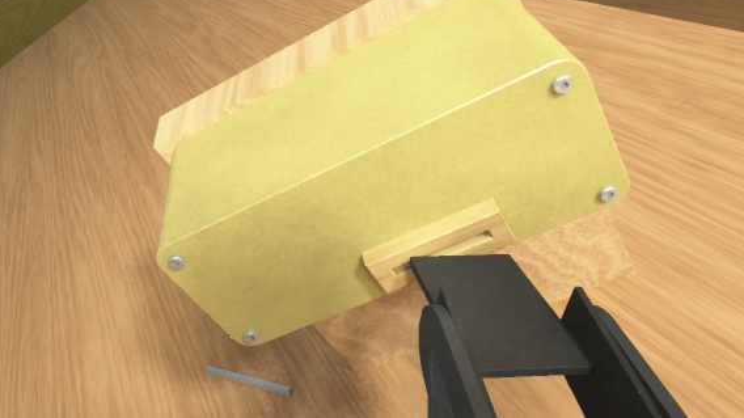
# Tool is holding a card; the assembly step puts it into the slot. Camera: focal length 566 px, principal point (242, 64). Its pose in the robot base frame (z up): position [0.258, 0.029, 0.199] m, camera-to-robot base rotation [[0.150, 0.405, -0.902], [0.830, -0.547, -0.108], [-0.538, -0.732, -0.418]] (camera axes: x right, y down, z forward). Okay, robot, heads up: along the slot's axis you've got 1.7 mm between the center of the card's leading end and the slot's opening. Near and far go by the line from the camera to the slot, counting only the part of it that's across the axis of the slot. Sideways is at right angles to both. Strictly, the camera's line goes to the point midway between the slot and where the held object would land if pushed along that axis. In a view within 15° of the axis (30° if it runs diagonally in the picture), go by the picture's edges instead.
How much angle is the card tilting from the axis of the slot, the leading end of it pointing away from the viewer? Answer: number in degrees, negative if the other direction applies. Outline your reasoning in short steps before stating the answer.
If it were straight, the card would be seen about 52° from end-on
It's seen about 44° from end-on
Its rear end leans 52 - 44 = 8° toward the viewer, so its leading end points away from the viewer
Final answer: 8
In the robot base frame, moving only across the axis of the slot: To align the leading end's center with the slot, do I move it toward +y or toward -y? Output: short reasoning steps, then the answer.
Move to the right ≈ -3.6 mm, along [0.18, 0.98, -0.13]
Move away from the viewer ≈ -1.0 mm, along [-0.02, -0.13, -0.99]
y: -3.6 × 0.98 + -1.0 × -0.13 = -3.4 mm
Final answer: -y
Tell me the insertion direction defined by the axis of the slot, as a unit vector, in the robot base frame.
[-0.98, 0.18, 0.00]
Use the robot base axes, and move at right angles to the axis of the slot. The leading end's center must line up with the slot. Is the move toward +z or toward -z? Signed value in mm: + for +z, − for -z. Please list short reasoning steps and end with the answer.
Move to the right ≈ -3.6 mm, along [0.18, 0.98, -0.13]
Move away from the viewer ≈ -1.0 mm, along [-0.02, -0.13, -0.99]
z: -3.6 × -0.13 + -1.0 × -0.99 = 1.5 mm
Final answer: 1.5
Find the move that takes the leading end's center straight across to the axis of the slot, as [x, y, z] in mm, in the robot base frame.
[-0.6, -3.4, 1.5]
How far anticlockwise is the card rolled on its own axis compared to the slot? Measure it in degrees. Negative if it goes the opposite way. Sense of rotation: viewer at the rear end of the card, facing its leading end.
-34
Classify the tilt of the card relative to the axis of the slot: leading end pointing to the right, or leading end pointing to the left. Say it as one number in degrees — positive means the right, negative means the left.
-8
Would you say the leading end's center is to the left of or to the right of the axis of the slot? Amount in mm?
Right, 3.6 mm
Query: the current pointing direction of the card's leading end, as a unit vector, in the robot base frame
[-0.99, 0.03, -0.12]
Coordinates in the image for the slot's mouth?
(440, 254)
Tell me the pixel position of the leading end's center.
(458, 258)
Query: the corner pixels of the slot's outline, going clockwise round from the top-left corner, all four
(391, 270), (487, 231), (491, 238), (396, 276)
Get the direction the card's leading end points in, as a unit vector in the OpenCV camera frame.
[-0.06, -0.33, 0.94]
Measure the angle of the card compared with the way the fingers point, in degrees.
11°
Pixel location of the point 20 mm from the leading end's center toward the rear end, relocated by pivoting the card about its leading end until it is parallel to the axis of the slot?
(491, 335)
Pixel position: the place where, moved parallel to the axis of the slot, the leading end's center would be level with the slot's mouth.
(456, 252)
